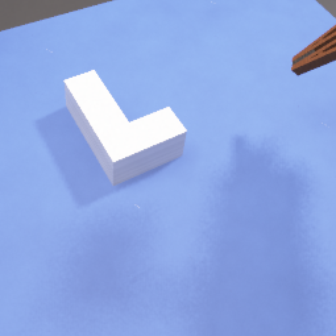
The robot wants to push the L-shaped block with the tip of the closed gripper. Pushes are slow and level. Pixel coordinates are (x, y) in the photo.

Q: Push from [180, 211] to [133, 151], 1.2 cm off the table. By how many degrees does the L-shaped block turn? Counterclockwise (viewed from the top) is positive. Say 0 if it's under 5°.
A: 0

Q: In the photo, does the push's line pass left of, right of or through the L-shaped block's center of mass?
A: Through it

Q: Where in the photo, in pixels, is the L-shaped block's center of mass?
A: [118, 129]

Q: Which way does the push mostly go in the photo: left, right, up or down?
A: up
